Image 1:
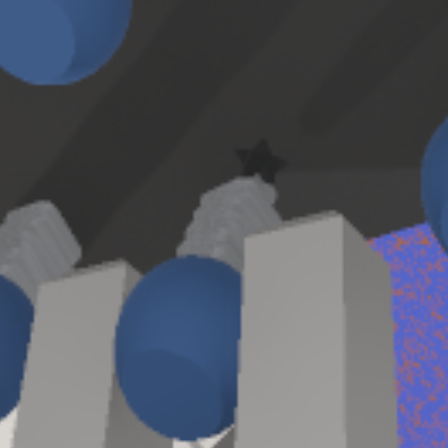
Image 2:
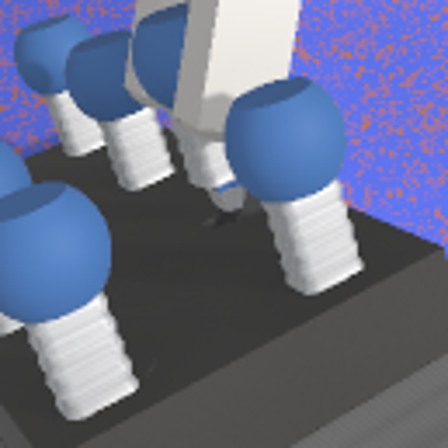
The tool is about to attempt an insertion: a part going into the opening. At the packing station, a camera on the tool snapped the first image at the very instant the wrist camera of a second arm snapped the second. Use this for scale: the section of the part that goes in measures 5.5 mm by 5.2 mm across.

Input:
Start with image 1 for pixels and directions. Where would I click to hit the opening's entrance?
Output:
x=260, y=163
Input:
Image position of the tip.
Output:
x=257, y=187
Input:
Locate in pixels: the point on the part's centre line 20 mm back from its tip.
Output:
x=206, y=310
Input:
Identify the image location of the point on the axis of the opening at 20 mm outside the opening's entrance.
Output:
x=210, y=282
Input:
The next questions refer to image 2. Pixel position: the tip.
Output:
x=233, y=206
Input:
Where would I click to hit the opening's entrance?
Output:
x=223, y=218
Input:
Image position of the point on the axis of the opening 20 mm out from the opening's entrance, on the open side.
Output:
x=183, y=97
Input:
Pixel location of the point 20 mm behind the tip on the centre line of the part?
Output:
x=194, y=84
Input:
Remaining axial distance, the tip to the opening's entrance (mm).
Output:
1 mm
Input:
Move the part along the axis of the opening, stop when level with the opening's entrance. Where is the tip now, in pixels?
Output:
x=236, y=214
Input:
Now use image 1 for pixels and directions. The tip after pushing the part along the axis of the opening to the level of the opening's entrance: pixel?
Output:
x=260, y=179
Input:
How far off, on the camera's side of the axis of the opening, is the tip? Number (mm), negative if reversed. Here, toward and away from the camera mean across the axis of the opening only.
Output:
-2
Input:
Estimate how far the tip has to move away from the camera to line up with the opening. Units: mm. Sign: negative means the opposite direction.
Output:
-2
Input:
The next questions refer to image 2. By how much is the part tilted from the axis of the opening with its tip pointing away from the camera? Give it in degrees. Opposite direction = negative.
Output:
0
